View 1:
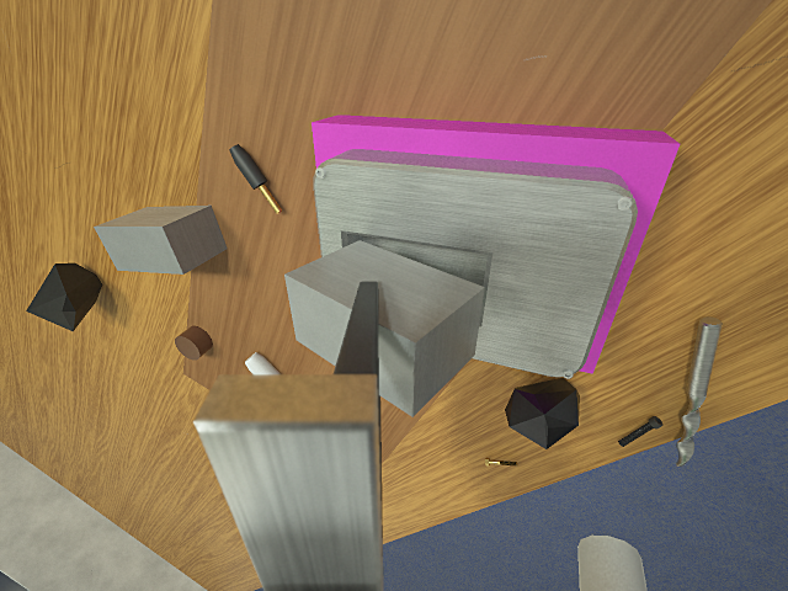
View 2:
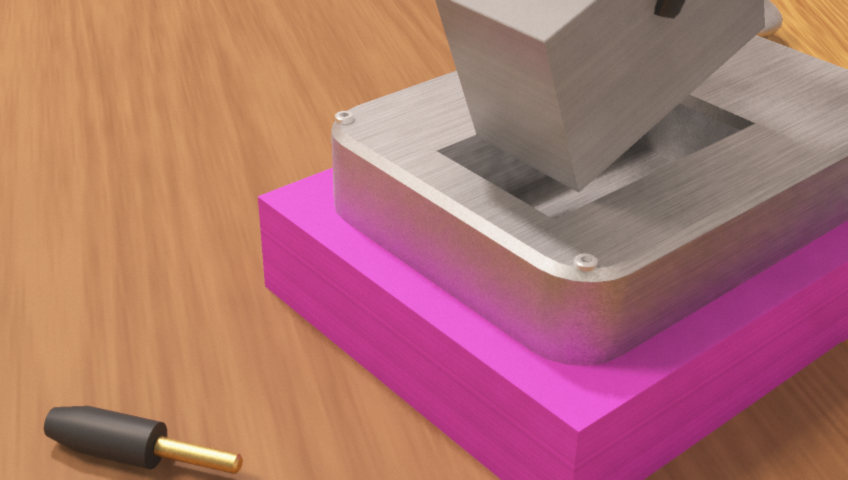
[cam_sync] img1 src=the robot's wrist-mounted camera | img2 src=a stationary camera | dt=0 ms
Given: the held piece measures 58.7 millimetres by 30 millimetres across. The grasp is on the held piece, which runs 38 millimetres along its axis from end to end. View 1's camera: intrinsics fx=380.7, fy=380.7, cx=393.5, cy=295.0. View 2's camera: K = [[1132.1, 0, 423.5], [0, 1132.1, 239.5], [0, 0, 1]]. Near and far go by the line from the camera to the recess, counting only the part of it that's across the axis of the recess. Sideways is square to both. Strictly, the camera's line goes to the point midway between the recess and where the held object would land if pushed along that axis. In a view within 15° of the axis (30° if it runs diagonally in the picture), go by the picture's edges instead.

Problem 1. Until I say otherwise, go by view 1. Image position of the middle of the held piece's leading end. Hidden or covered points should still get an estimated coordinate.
(414, 294)
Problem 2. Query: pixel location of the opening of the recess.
(411, 278)
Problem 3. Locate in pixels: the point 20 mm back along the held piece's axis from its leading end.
(380, 316)
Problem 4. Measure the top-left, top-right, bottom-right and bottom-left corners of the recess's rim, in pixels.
(345, 235), (486, 256), (477, 322), (349, 296)
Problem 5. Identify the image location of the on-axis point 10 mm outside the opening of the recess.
(403, 290)
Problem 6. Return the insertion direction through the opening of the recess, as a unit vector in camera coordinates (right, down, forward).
[0.34, -0.50, 0.79]
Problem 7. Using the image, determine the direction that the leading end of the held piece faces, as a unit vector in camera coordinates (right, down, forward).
[0.65, -0.41, 0.64]
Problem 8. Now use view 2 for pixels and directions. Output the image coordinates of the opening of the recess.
(599, 136)
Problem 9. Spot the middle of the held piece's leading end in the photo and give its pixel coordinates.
(620, 82)
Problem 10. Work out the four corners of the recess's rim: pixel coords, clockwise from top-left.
(449, 151), (636, 75), (742, 122), (554, 211)
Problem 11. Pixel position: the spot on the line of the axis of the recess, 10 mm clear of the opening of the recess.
(604, 95)
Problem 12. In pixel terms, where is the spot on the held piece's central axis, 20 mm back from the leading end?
(607, 7)
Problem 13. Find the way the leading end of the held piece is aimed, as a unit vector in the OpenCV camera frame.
[0.25, 0.66, 0.71]
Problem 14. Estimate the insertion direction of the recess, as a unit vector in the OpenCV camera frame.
[-0.01, 0.84, 0.55]
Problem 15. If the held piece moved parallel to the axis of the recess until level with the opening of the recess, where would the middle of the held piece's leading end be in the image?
(615, 129)
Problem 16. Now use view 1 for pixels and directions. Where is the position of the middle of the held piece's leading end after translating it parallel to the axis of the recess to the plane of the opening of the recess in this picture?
(422, 280)
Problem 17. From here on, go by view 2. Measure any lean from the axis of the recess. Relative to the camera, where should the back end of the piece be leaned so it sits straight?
Away from the camera
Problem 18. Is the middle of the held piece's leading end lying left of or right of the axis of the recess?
Right
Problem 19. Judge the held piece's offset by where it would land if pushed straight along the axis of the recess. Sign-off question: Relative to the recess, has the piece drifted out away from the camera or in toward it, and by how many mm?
Out away from the camera, 4 mm
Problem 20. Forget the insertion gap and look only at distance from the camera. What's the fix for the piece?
Move it toward the camera.
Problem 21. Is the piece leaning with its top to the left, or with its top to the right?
Top to the left
